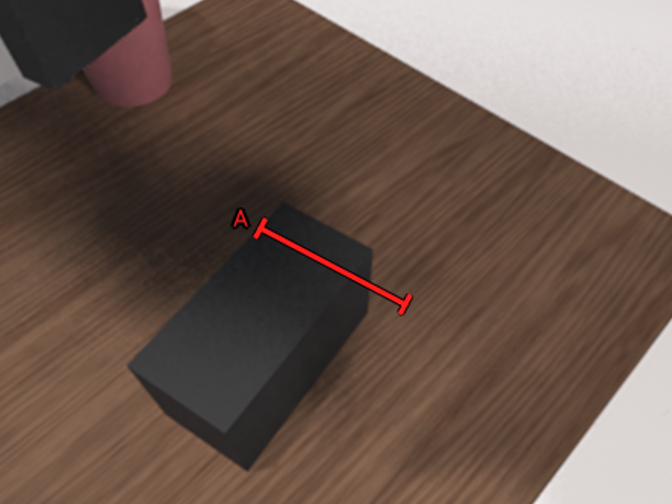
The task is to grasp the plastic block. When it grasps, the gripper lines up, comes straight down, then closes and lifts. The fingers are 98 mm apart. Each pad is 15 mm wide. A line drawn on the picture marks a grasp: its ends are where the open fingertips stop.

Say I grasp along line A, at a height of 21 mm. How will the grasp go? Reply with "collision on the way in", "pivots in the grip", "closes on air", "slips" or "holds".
holds
